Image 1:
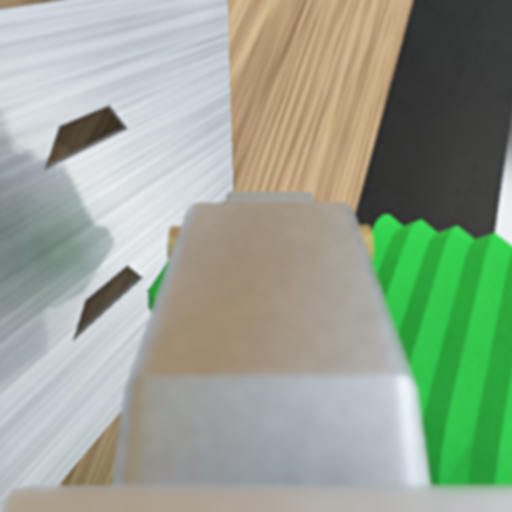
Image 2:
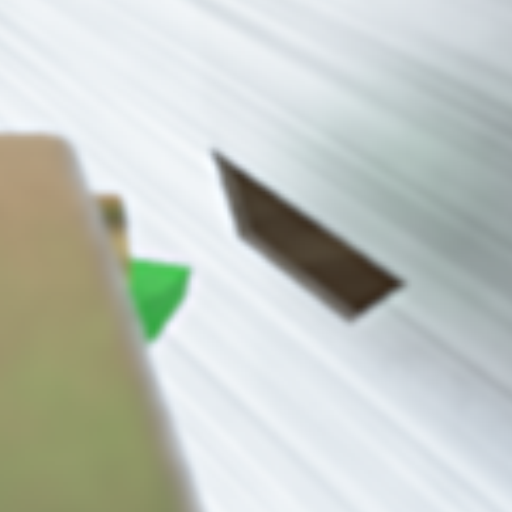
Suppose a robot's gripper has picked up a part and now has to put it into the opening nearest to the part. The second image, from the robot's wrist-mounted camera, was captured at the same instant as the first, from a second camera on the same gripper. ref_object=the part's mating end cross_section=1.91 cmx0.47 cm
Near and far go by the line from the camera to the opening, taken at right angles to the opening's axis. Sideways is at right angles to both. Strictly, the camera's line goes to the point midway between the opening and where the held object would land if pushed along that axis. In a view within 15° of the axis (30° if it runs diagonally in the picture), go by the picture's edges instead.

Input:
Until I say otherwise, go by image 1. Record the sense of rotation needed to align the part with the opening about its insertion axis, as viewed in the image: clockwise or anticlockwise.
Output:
clockwise
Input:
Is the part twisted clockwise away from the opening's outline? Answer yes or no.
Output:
No
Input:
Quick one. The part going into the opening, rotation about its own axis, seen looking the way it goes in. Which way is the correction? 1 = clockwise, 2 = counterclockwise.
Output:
1
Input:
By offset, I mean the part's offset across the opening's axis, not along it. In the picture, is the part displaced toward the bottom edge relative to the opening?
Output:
No
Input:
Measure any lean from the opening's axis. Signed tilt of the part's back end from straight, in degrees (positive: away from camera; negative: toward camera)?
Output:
-10°
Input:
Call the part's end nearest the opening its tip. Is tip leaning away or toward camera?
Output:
away
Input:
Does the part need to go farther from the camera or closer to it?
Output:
Closer to the camera, by 1.5 mm.
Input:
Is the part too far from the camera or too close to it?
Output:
Too far from the camera, by 1.5 mm.
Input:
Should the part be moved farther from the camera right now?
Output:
No
